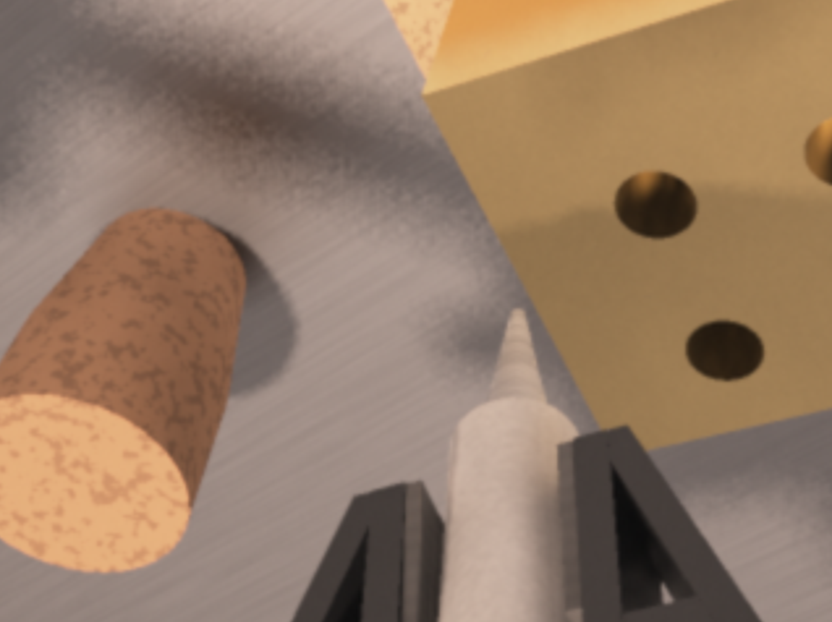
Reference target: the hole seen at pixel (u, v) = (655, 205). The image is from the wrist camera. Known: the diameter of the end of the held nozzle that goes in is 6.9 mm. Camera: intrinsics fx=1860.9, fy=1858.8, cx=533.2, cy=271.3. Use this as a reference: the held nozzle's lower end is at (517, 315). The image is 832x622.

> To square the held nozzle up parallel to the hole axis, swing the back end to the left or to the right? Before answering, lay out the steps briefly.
Tip at (517, 315)
30 mm back along its center line: (514, 518)
If it were straight, that would be at (467, 539)
The difference has a component of 42.9 px to the right
At about 12.02 px/mm, that's 42.9 / 12.02 = 3.6 mm
Its back end leans asin(3.6 / 30) = 7° that way, so its tip points to the left
=> Left
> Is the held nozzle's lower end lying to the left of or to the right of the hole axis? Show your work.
Tip at (517, 315), hole at (655, 205)
Gap along the axis ≈ 16.8 mm
Pushed straight in, it lands at (540, 213)
Its miss has a component of 112.0 px to the left
Scale that way ≈ 9.75 px/mm
Offset = 112.0 / 9.75 = 11.5 mm
=> Left
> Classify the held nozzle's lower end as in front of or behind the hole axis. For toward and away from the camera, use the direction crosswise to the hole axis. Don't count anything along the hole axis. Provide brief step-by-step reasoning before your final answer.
Tip at (517, 315), hole at (655, 205)
Gap along the axis ≈ 16.8 mm
Pushed straight in, it lands at (540, 213)
Its miss has a component of 28.8 px away from the viewer
Scale that way ≈ 7.86 px/mm
Offset = 28.8 / 7.86 = 3.7 mm
=> Behind
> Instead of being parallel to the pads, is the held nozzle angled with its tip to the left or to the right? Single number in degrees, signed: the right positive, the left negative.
0
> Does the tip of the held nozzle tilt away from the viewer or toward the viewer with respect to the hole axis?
Away
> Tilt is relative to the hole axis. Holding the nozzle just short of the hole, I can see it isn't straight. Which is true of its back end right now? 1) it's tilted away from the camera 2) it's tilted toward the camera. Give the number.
2
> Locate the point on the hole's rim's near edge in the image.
(662, 171)
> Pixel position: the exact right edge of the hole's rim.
(696, 212)
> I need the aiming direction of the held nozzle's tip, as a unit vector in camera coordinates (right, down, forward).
[0.00, -0.54, 0.84]
